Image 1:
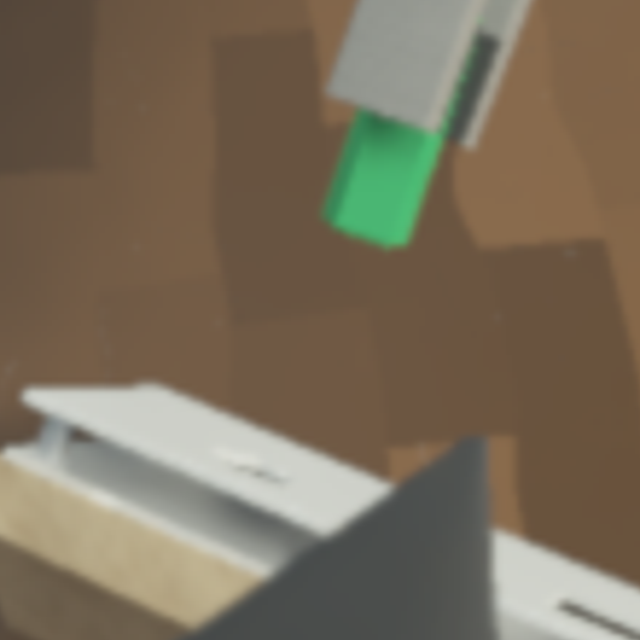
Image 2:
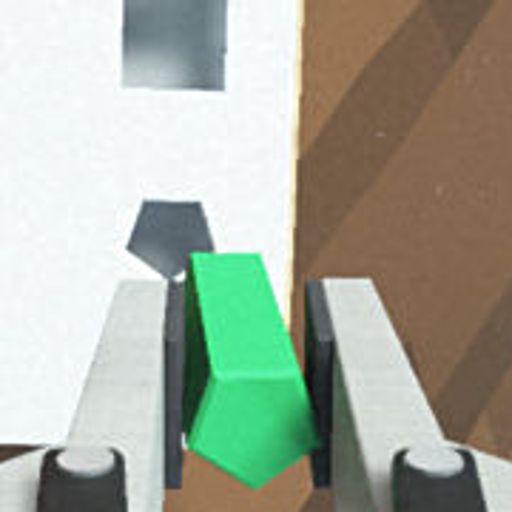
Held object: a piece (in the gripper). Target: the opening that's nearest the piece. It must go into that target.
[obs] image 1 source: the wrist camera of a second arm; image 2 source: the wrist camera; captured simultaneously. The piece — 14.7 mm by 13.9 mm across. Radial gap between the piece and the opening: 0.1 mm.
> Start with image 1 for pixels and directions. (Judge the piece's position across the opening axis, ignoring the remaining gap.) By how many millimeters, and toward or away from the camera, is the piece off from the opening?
10.2 mm toward the camera.
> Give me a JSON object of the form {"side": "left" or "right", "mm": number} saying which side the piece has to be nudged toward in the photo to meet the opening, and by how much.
{"side": "left", "mm": 3.4}
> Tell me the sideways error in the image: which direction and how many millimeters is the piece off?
Right, 3.4 mm
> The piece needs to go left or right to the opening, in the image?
Left
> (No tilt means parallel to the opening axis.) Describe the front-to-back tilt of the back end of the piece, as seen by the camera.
Leaning toward the camera
